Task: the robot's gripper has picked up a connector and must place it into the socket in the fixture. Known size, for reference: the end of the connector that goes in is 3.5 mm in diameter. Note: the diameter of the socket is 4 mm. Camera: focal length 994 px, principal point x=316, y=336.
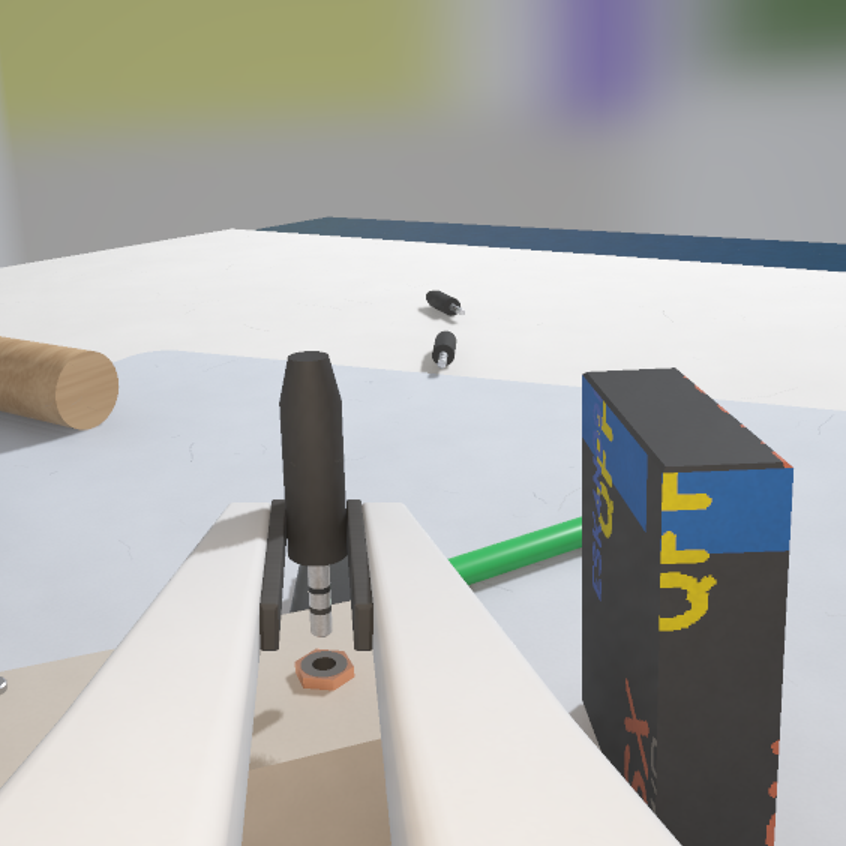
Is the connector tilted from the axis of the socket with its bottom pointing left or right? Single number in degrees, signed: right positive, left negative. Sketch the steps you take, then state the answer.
Bottom at x=321, y=633
30 mm back along its center line: x=313, y=455
If it were straight, that would be at x=310, y=455
The difference has a component of 2.9 px right
At about 6.57 px/mm, that's 2.9 / 6.57 = 0.4 mm
Its upper end leans asin(0.4 / 30) = 1° that way, so its bottom points left
Answer: -1

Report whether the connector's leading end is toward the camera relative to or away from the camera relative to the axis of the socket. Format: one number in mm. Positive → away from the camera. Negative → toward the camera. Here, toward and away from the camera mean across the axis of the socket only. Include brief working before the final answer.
Bottom at x=321, y=633, socket at x=324, y=664
Gap along the axis ≈ 7.0 mm
Pushed straight in, it lands at x=324, y=673
Its miss has a component of 9.2 px toward the camera
Scale that way ≈ 3.41 px/mm
Offset = 9.2 / 3.41 = 2.7 mm
Answer: -2.7

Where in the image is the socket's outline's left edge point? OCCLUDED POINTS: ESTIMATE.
x=312, y=664

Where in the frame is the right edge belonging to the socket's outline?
x=336, y=663

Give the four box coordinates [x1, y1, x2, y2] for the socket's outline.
[312, 657, 336, 670]

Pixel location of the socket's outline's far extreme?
x=323, y=657

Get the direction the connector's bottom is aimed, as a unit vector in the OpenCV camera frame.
[0.05, 0.97, 0.23]

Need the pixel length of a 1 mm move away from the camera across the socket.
3.4

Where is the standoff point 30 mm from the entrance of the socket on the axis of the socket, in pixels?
x=312, y=492

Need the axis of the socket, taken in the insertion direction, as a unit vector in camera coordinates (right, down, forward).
[0.06, 0.97, 0.23]

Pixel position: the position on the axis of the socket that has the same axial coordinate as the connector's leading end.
x=321, y=624

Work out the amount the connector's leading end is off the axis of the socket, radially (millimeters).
2.7 mm
